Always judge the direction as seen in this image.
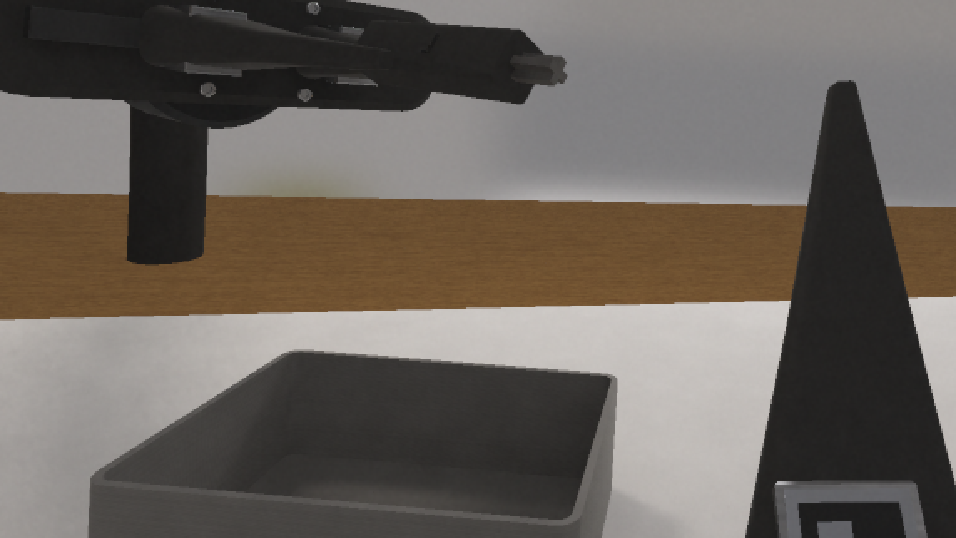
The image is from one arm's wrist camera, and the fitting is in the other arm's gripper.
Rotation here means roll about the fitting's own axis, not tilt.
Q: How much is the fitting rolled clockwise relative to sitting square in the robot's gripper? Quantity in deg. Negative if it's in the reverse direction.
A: 29.9
